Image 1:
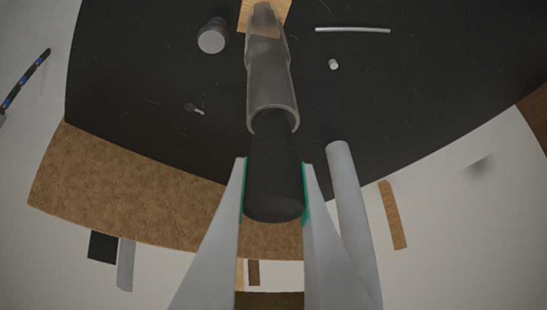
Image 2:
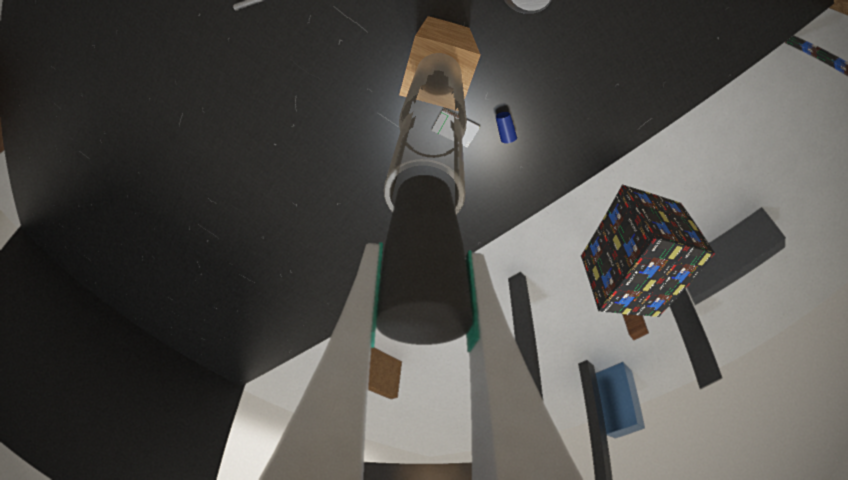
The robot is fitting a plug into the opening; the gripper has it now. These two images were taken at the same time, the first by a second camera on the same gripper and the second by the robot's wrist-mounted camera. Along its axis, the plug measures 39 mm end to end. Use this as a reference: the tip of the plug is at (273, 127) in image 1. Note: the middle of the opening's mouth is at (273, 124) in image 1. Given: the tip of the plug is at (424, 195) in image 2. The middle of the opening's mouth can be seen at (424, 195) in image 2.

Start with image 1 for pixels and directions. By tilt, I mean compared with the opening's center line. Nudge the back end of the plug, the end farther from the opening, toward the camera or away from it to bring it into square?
Away from it
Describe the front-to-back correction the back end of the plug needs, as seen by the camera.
Leaning away from the camera
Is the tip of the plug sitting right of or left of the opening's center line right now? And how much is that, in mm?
0 mm
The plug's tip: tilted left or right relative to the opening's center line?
right
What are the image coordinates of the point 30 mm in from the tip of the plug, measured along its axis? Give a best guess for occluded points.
(273, 187)
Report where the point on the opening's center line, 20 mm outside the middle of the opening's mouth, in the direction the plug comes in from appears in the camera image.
(277, 163)
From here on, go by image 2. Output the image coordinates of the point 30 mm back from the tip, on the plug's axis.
(424, 288)
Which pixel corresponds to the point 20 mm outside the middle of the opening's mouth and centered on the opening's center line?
(418, 244)
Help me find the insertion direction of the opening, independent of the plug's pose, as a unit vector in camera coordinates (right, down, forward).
[0.07, -0.68, 0.73]
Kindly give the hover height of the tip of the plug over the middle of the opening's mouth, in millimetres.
1 mm
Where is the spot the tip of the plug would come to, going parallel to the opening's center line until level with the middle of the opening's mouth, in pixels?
(424, 193)
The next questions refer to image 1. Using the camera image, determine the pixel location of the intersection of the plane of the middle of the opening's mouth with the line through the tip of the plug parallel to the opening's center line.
(273, 125)
